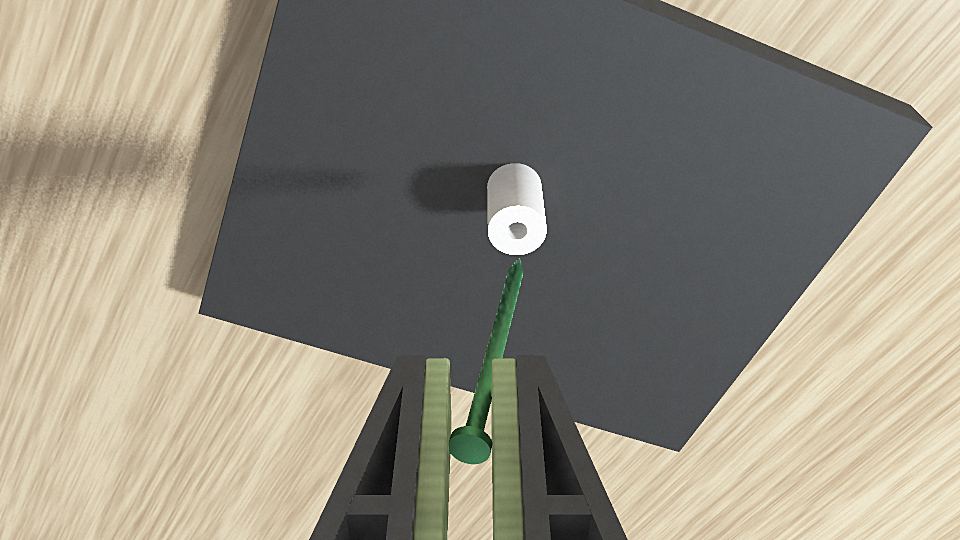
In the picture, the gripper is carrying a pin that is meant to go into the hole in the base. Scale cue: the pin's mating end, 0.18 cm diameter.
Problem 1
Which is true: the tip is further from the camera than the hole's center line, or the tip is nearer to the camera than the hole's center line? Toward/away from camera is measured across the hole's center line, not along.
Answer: nearer

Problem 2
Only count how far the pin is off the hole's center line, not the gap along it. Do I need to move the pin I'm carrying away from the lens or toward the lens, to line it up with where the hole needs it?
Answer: I need to move it away from the lens.

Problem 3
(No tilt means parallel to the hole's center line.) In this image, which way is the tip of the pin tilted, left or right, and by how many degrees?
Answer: Right, 10.7 degrees

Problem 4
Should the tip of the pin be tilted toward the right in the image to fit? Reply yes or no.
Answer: no

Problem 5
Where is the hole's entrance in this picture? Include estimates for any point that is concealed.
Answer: (517, 230)

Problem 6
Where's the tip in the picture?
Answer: (519, 259)

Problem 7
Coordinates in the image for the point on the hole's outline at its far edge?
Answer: (517, 239)

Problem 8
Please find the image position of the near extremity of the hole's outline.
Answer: (516, 222)

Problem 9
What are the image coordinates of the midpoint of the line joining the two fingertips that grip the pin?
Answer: (471, 388)

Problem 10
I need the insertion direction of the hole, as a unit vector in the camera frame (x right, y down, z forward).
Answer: [0.00, -0.58, 0.81]

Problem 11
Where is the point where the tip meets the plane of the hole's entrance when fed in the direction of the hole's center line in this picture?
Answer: (516, 218)

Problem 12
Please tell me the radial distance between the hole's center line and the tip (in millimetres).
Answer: 2
